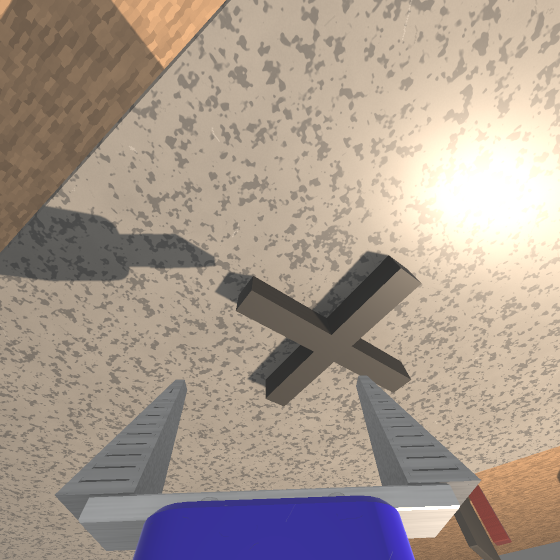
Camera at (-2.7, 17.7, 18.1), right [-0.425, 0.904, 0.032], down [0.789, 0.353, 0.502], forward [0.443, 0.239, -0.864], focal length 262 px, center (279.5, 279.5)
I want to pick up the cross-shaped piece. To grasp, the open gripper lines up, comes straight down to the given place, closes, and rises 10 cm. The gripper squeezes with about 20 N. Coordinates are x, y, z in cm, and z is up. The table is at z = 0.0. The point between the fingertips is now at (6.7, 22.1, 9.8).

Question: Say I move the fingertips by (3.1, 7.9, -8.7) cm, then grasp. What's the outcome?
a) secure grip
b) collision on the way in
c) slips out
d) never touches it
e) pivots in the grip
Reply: a

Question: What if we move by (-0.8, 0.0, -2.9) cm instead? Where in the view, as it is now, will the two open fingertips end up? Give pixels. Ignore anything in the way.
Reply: (204, 330) and (350, 328)

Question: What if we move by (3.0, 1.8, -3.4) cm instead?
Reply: (215, 375) and (339, 372)
